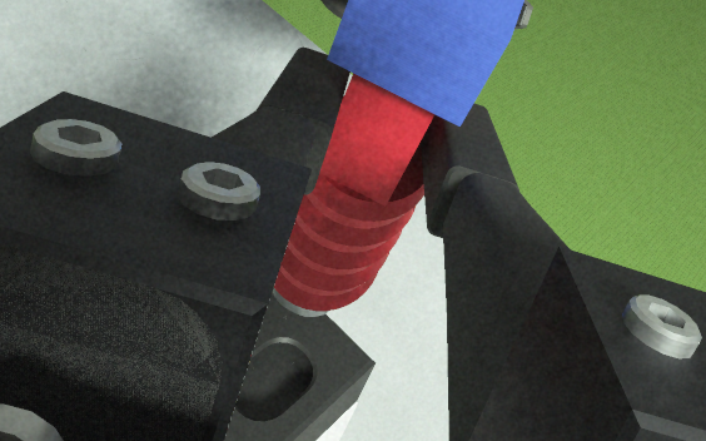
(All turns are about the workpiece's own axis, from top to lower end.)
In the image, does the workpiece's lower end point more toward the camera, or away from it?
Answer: away

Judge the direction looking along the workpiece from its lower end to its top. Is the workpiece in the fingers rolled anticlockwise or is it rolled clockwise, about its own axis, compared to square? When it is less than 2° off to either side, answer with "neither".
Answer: anticlockwise

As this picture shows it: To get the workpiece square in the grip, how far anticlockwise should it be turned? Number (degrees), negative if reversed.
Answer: 10

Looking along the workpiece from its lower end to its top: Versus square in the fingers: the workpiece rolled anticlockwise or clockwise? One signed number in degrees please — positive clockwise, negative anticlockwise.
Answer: -10
